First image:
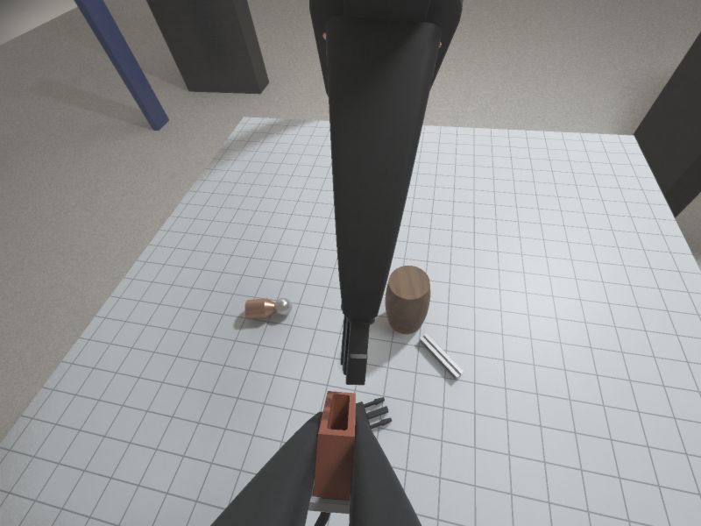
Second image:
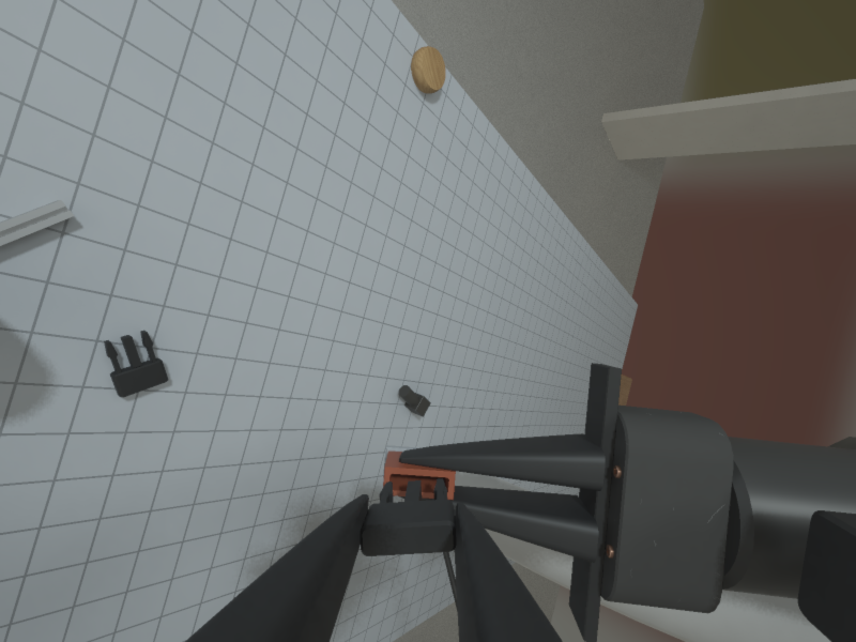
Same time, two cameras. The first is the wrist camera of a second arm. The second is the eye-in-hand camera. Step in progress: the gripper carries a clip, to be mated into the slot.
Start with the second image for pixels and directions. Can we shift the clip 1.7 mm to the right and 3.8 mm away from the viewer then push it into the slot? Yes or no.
No. Tilt the clip's tail end 3° to the right, pivoting on its tip. Twist it 8° clockwise, as seen from its tail end. Then make that move, and slide it straight in.
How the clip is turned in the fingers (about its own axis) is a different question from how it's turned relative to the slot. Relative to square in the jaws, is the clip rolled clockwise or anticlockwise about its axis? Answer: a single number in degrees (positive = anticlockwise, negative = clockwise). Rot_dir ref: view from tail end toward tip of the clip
8
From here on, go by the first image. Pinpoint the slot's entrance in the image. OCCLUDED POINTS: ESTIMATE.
x=339, y=410
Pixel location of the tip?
x=351, y=373
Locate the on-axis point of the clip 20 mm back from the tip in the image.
x=355, y=323
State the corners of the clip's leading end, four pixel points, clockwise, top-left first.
x=340, y=363, x=356, y=363, x=365, y=385, x=346, y=384
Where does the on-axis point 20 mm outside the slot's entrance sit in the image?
x=343, y=361
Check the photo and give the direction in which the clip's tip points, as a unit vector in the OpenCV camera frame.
[-0.08, 1.00, 0.03]
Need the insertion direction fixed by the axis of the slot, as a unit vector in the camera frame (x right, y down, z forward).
[-0.08, 0.99, 0.08]
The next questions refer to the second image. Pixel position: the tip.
x=415, y=488
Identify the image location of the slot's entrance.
x=419, y=483
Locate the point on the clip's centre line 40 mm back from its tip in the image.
x=407, y=539
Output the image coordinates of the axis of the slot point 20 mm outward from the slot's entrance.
x=419, y=503
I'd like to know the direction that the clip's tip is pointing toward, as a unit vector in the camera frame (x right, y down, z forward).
[0.00, 0.00, 1.00]
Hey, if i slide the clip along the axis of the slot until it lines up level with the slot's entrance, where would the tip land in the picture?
x=415, y=475
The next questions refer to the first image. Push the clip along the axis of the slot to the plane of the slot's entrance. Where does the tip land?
x=348, y=408
